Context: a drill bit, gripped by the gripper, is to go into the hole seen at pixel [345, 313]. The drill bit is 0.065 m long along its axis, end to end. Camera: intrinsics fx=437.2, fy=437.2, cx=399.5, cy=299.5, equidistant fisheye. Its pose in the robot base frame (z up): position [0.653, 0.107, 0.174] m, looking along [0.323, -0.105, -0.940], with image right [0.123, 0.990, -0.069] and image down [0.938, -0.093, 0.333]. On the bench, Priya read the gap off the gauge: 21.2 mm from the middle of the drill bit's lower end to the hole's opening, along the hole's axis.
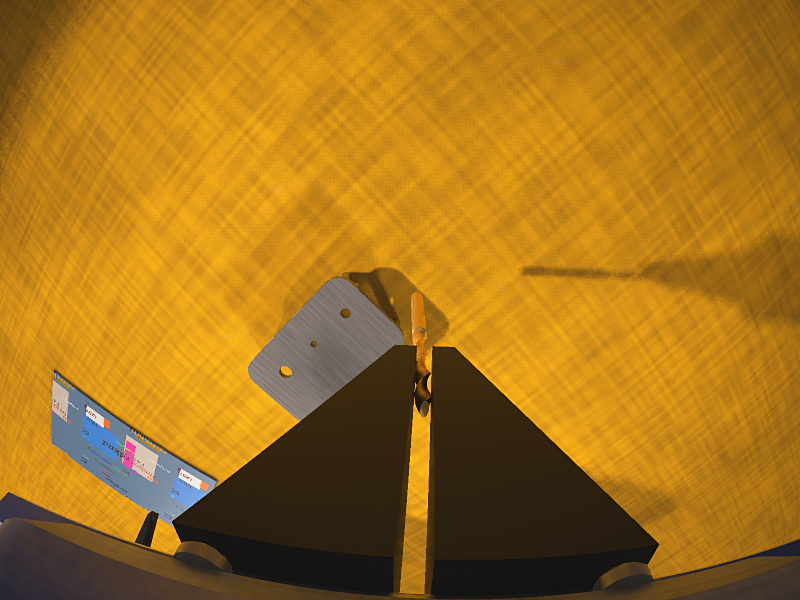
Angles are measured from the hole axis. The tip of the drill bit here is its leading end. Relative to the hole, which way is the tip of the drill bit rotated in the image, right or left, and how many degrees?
Left, 3 degrees
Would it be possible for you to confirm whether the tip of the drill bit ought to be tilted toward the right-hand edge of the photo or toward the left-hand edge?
It ought to be tilted toward the right-hand edge.
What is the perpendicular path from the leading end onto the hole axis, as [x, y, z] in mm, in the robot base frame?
[11.0, -30.2, 0.0]
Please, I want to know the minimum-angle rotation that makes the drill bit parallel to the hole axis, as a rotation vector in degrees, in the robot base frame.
[3, -1, 0]
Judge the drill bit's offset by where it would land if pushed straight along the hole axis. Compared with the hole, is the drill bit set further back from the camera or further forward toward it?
Further forward
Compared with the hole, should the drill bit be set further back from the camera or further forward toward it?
Further back
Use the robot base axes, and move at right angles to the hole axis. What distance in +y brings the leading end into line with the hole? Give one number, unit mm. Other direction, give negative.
-30.2
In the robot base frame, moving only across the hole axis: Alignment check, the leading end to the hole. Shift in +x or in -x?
+x
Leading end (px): (416, 297)
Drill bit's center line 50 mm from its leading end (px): (422, 371)
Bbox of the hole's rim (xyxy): [340, 308, 350, 318]
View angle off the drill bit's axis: 19 deg
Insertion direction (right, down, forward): [0.07, -0.33, 0.94]
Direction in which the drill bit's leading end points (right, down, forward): [0.01, -0.34, 0.94]
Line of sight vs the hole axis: 24 deg
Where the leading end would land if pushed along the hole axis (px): (418, 279)
